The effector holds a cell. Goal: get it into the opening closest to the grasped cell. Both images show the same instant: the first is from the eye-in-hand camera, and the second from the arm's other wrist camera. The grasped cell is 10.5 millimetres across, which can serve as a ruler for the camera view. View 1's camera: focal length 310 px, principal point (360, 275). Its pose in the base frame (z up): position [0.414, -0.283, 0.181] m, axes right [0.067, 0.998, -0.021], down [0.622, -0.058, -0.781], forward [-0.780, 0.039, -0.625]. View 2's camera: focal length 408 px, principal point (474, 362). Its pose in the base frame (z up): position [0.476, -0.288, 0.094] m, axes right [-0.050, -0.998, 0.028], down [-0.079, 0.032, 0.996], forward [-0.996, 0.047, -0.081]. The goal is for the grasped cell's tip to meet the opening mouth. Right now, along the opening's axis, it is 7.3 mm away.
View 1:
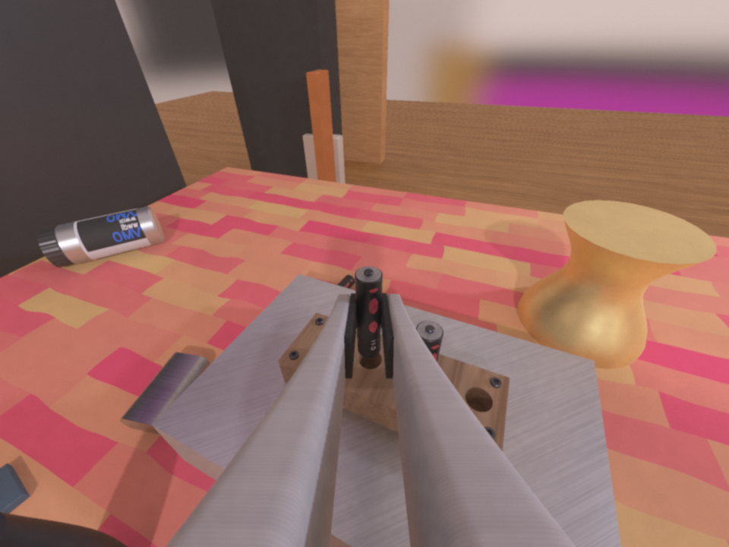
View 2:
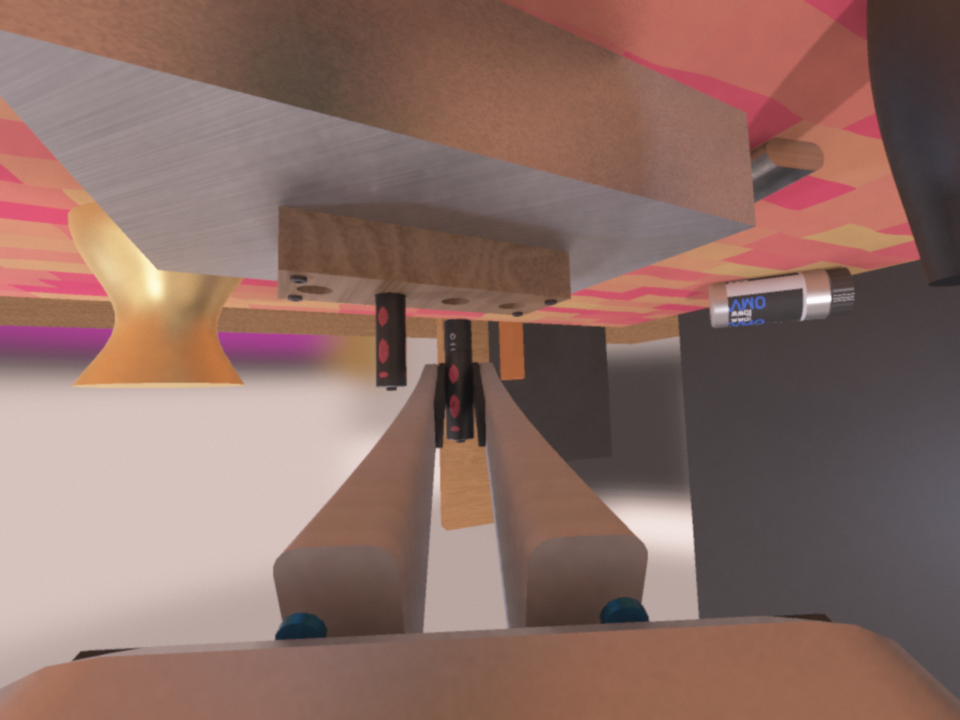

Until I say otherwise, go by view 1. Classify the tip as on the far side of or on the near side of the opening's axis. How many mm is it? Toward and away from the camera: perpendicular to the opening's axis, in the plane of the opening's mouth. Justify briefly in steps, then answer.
View 1: tip at (368, 348), opening at (370, 359)
View 2: tip at (457, 320), opening at (455, 301)
Let g be the gap along the axis, d the offset away from view 1's camera, and s the offset to the right in view 1
s ≈ -0.6 mm
In view 1 it looks 4.6 mm out along the axis: 0.59 g + 0.81 d = 4.6
In view 2 it looks 7.2 mm out along the axis: 0.97 g + 0.23 d = 7.2
Solving: g = 7.3 mm, d = 0.3 mm
=> 0.3 mm to the far side

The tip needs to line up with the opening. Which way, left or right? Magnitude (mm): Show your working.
Tip at (368, 348), opening at (370, 359)
Gap along the axis ≈ 7.3 mm
Pushed straight in, it lands at (369, 358)
Its miss has a component of 1.2 px left
Scale that way ≈ 2.11 px/mm
Offset = 1.2 / 2.11 = 0.6 mm
=> 0.6 mm right

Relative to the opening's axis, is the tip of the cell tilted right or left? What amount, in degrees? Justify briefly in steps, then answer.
Tip at (368, 348)
30 mm back along its center line: (368, 301)
If it were straight, that would be at (368, 301)
The difference has a component of 0.0 px left
At about 2.5 px/mm, that's 0.0 / 2.5 = 0.0 mm
Its rear end leans asin(0.0 / 30) = 0° that way
=> 0°
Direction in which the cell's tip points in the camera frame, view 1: [0.02, 0.78, 0.62]
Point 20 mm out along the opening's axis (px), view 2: (456, 354)
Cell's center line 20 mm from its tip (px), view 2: (458, 373)
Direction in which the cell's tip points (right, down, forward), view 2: [-0.03, -1.00, 0.08]
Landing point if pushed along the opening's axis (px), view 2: (457, 301)
